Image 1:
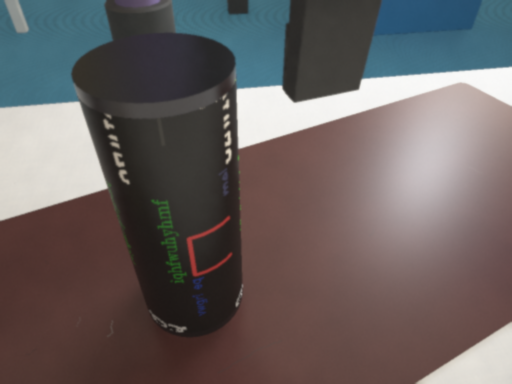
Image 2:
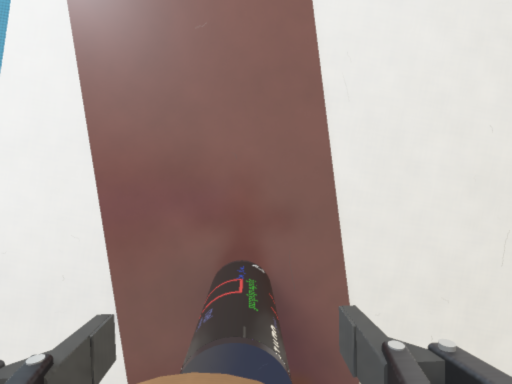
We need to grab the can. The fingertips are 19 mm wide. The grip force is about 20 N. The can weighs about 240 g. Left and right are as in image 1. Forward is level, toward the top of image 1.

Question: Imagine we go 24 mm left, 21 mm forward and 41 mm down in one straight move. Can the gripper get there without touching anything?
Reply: No
